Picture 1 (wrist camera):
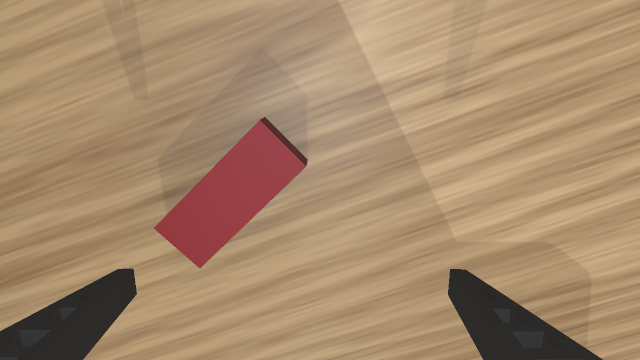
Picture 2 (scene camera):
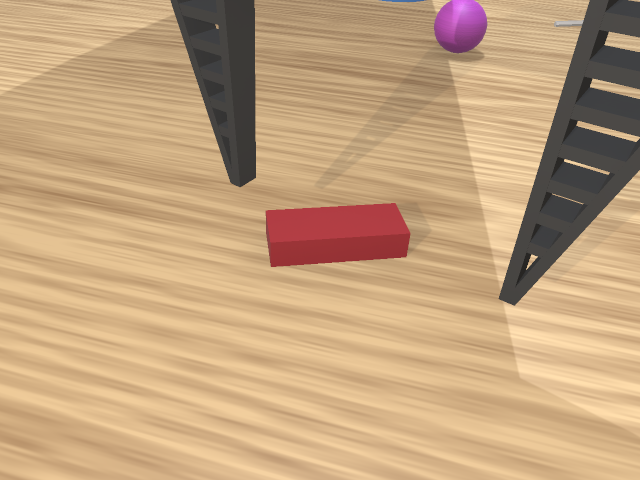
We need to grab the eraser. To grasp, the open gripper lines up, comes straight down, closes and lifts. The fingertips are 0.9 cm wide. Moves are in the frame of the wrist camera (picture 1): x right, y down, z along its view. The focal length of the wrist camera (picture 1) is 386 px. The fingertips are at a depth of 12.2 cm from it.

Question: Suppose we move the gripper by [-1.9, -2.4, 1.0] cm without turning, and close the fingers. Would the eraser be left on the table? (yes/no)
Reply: yes

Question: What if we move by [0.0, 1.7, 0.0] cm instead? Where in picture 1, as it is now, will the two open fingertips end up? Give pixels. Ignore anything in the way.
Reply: [135, 336] and [448, 337]

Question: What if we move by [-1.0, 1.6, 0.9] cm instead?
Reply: [118, 323] and [411, 324]

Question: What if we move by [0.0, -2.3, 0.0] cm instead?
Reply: [135, 209] and [448, 209]
